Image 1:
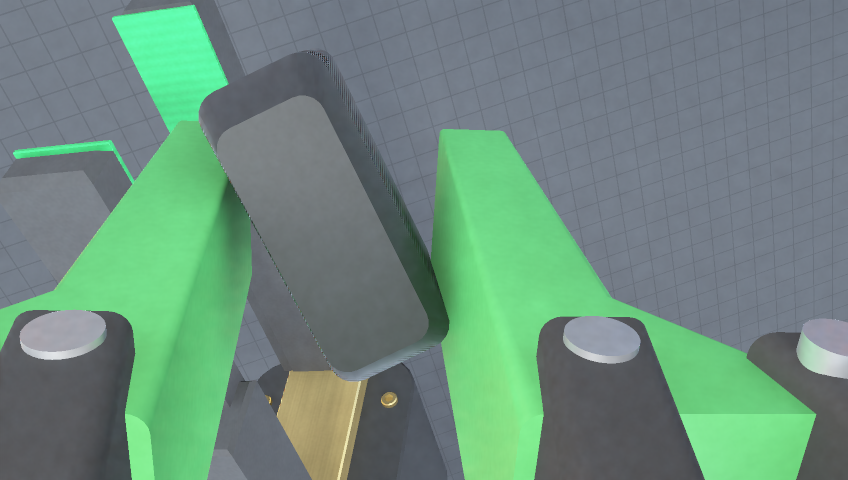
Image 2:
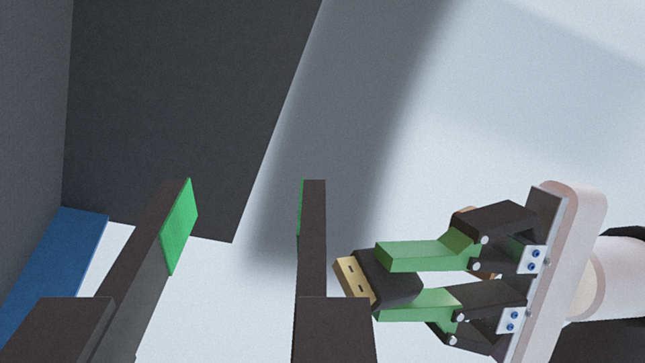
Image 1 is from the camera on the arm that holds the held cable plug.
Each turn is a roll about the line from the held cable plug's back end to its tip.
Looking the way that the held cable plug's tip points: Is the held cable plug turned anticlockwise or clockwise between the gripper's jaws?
anticlockwise
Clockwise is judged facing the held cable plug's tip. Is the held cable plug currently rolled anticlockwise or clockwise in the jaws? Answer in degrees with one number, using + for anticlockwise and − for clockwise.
-28
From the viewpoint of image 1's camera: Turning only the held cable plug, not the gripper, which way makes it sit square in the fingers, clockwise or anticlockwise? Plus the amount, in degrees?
28 deg clockwise
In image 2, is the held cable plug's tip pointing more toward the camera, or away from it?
toward
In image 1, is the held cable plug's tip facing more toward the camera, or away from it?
away
